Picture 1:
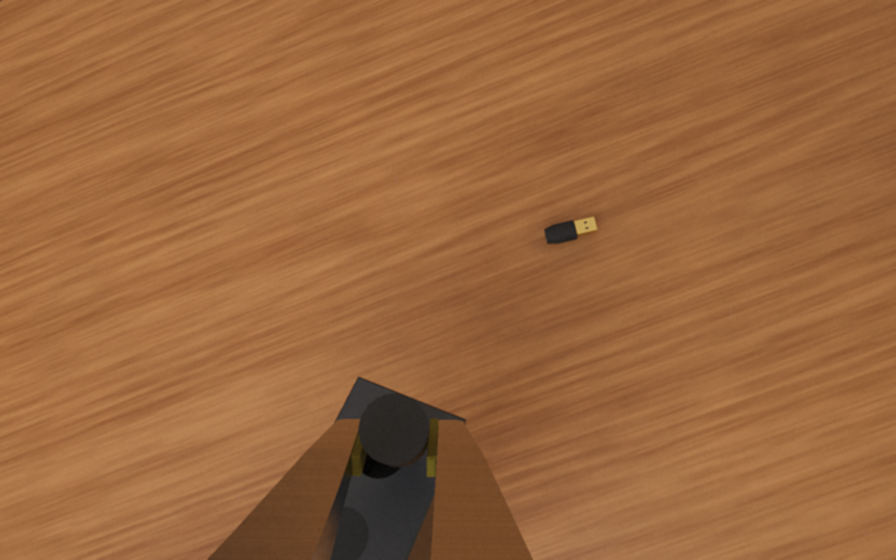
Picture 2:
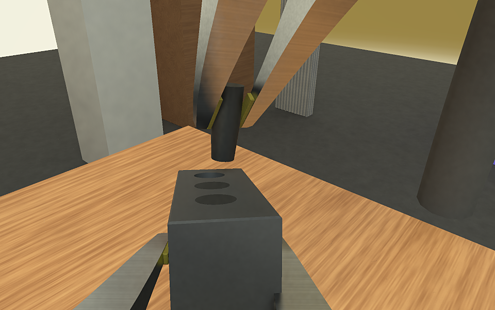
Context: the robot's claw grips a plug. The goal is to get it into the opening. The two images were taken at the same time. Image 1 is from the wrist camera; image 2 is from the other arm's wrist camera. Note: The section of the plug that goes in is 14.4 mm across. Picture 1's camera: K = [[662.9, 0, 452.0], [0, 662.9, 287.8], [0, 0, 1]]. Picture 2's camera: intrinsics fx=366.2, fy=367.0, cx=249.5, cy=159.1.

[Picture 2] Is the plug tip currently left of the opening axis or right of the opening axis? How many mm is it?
7 mm right
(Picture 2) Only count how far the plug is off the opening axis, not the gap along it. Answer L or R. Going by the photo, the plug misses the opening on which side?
R
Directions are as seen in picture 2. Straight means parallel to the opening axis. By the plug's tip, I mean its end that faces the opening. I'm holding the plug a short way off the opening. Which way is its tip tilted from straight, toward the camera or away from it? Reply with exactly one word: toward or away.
away
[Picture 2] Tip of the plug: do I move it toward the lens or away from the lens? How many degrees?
Toward the lens, 11°
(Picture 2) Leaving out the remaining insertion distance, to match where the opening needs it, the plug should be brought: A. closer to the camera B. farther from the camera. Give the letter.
A
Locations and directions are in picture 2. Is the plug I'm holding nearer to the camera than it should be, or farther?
It's farther than it should be.
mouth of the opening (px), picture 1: (379, 451)
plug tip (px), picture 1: (404, 443)
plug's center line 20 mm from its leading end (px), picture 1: (399, 436)
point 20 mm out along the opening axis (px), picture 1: (372, 428)
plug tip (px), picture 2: (222, 158)
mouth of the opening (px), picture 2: (209, 175)
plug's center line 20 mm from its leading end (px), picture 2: (225, 119)
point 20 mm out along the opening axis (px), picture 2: (208, 134)
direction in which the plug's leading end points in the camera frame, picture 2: [-0.10, 0.94, 0.31]
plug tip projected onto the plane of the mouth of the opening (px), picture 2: (222, 173)
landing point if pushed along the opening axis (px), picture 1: (406, 452)
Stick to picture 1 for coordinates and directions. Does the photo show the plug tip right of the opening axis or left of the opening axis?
right
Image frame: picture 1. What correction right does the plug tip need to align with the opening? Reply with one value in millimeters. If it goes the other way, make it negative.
-7
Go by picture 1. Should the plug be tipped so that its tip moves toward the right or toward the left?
Its tip should move toward the left.
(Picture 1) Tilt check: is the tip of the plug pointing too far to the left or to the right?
right
